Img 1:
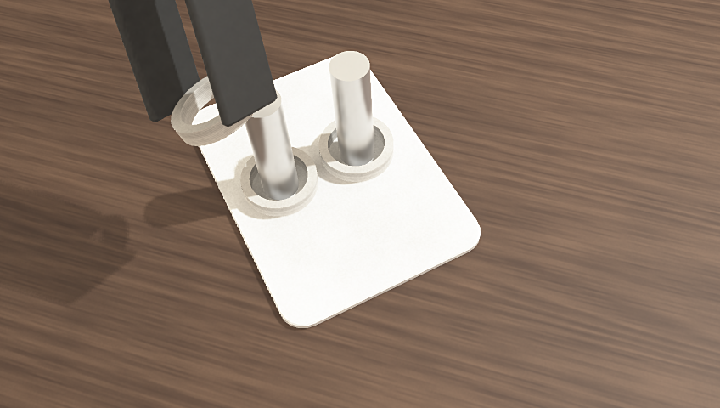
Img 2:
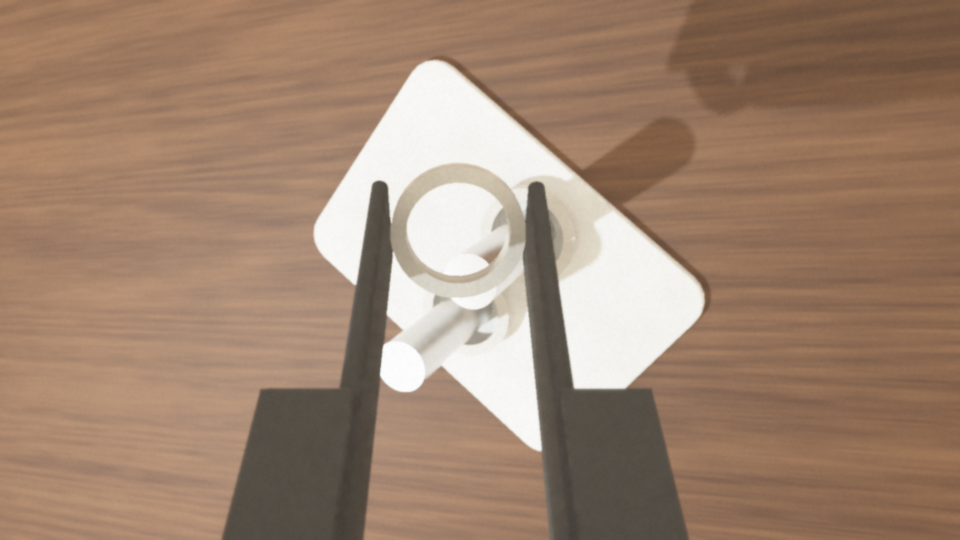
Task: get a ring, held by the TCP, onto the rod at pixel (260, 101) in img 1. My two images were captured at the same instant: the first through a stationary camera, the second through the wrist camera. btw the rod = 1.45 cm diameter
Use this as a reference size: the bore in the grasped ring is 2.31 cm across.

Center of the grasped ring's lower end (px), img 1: (221, 112)
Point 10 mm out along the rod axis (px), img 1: (255, 81)
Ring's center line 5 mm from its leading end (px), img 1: (213, 101)
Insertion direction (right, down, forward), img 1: [0.04, 0.54, 0.84]
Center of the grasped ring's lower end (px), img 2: (457, 227)
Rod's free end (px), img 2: (469, 281)
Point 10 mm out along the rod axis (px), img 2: (453, 294)
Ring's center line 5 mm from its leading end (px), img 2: (458, 233)
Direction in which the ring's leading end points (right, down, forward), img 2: [-0.05, -0.31, 0.95]
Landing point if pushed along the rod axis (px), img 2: (477, 215)
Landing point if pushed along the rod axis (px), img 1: (229, 135)
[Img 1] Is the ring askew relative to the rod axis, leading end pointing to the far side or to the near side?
Near side
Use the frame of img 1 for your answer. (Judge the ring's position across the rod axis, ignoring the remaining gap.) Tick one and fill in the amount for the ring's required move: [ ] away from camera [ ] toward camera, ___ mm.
Away from camera, 11 mm
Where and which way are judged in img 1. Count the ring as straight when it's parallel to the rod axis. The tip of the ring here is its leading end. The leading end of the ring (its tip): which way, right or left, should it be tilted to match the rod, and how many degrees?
Left, 18°
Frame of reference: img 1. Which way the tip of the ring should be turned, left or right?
It should be turned to the left.
